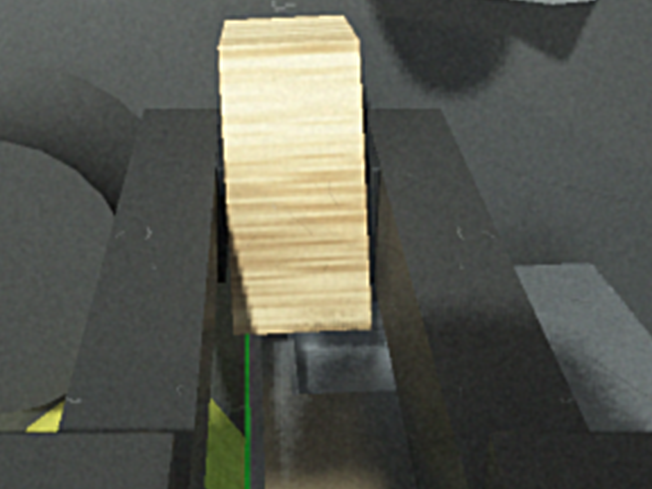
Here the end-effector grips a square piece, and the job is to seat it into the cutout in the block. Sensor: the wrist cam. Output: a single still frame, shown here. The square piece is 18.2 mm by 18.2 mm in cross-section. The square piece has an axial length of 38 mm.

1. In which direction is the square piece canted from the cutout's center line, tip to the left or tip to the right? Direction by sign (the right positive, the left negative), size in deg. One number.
1
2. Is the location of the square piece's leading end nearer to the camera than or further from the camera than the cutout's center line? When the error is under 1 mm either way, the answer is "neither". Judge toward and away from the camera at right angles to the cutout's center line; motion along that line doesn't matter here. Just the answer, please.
Nearer
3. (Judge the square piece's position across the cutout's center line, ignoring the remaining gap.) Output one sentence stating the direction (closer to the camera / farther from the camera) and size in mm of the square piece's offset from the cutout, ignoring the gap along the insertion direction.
The square piece is 5 mm closer to the camera.
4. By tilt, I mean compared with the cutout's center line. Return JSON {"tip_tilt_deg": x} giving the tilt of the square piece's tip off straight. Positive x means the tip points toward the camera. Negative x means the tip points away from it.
{"tip_tilt_deg": 4}
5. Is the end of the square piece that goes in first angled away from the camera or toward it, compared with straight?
toward
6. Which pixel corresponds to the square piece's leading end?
(298, 293)
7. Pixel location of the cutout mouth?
(358, 338)
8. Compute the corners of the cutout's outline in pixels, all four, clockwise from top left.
(290, 300), (409, 295), (439, 382), (298, 389)
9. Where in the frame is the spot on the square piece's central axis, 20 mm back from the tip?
(292, 156)
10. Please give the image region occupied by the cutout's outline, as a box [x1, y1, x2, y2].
[290, 295, 439, 389]
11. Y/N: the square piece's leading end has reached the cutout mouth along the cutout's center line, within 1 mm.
No
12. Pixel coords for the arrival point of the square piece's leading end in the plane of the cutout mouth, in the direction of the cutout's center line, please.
(301, 361)
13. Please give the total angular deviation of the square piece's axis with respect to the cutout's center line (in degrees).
4
